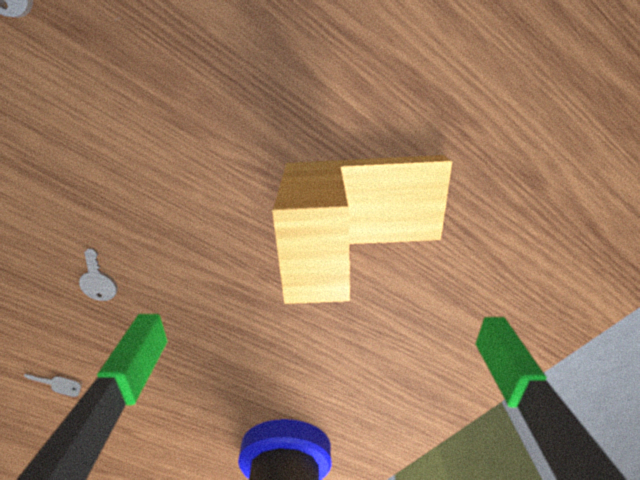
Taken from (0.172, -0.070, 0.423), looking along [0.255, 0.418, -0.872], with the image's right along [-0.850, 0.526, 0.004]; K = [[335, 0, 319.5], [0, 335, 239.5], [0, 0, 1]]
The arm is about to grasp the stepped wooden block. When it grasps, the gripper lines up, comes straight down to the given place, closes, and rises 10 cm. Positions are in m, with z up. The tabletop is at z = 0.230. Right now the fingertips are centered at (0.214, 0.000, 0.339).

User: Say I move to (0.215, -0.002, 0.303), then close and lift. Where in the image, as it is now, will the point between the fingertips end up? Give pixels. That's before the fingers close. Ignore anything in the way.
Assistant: (316, 267)

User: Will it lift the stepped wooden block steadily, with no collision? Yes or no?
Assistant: No

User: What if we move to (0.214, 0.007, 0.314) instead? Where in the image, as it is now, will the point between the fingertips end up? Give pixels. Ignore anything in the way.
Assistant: (330, 294)

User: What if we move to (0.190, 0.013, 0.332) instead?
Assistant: (399, 311)

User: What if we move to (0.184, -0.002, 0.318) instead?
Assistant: (388, 253)

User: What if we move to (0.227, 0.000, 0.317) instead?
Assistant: (294, 302)

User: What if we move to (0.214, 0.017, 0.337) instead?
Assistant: (346, 353)

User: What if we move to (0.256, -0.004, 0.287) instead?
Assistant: (245, 281)

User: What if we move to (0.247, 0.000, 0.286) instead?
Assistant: (264, 278)

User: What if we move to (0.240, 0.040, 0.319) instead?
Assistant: (318, 374)
